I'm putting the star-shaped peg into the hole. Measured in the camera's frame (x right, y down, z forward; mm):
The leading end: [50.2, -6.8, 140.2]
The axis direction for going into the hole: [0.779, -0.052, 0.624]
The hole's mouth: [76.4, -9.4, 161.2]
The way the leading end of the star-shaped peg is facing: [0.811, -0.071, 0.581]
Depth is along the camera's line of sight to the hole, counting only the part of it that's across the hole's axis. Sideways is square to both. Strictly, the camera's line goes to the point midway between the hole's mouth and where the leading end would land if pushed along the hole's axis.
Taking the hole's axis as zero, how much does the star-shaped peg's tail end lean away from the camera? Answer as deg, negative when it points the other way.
3
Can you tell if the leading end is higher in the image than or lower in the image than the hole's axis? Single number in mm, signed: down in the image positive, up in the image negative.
1
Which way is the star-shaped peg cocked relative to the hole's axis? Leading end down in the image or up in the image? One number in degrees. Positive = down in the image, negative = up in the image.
-1
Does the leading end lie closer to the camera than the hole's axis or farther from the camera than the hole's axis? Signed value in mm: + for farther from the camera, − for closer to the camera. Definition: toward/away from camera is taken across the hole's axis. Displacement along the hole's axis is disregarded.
0
